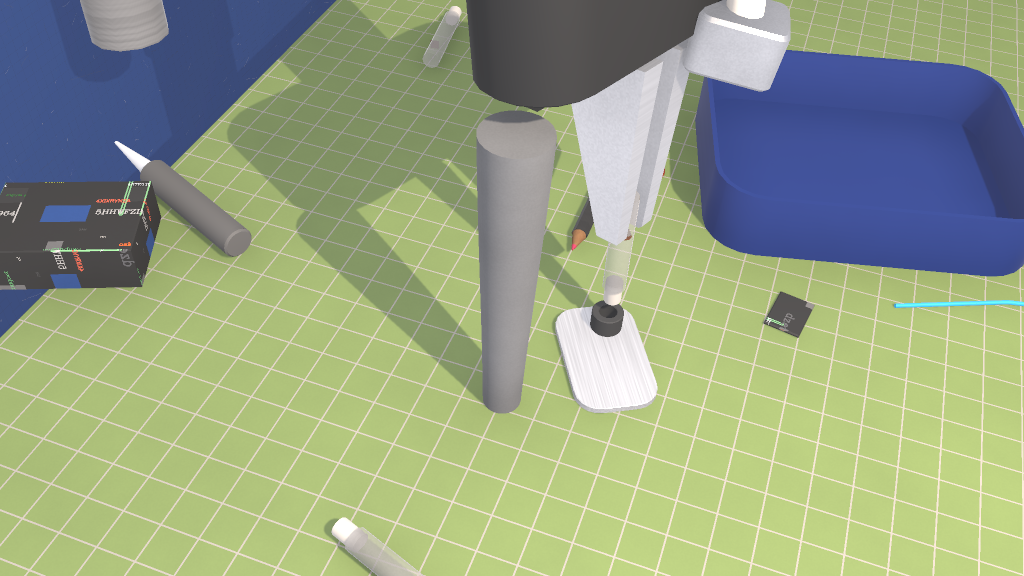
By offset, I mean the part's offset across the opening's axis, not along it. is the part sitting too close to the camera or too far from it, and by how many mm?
too far from the camera, 1.3 mm
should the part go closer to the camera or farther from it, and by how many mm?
closer to the camera, 1.3 mm
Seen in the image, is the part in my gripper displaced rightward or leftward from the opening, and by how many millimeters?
Rightward, 0.9 mm
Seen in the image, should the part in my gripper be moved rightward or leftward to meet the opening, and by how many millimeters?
Leftward, 0.9 mm
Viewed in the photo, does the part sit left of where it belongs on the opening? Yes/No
No
